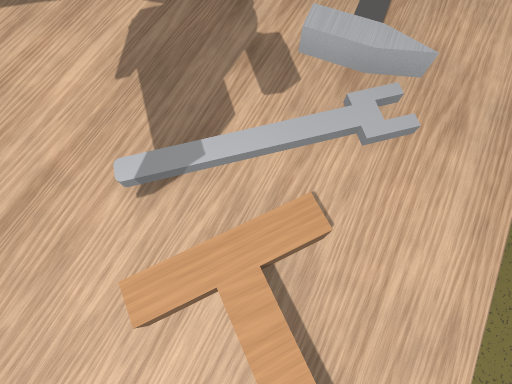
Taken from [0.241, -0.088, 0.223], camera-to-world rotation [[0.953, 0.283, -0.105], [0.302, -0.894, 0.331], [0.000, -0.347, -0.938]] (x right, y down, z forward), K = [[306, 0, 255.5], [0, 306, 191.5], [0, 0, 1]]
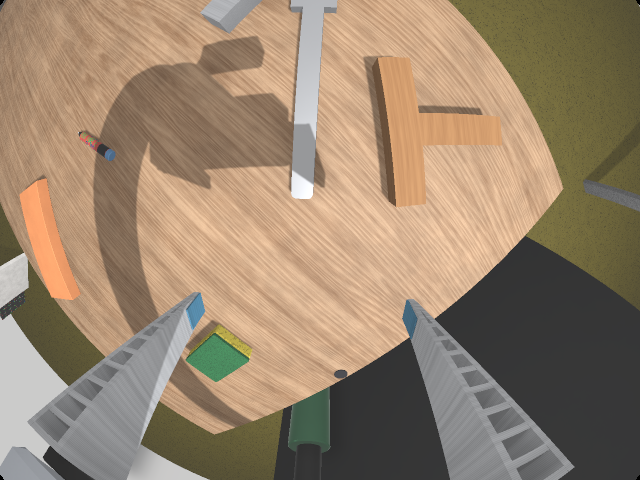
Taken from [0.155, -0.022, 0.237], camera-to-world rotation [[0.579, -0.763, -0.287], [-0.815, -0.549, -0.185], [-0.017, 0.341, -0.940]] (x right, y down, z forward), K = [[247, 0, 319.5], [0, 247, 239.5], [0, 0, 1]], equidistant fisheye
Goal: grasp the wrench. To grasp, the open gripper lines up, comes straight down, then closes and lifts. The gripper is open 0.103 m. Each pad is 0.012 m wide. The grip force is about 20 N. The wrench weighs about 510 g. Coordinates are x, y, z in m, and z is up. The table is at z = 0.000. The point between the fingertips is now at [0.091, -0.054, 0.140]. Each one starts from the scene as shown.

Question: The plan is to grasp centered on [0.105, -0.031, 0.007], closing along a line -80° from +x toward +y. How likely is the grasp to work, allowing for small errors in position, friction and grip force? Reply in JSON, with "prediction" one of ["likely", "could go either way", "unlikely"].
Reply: {"prediction": "unlikely"}

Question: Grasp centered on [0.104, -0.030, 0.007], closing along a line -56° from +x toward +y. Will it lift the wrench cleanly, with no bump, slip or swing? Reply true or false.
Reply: false

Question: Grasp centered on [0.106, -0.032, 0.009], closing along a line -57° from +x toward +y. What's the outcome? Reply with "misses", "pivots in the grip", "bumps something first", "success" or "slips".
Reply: slips

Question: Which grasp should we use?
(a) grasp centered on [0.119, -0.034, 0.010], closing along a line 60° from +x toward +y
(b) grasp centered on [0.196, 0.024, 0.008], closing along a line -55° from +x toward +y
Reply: (b)

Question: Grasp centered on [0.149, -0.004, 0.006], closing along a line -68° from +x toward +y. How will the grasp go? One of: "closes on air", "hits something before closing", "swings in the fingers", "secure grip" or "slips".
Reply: swings in the fingers

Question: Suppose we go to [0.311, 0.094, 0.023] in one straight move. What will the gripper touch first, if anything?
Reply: The hammer

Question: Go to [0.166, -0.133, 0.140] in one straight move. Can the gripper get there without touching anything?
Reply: Yes
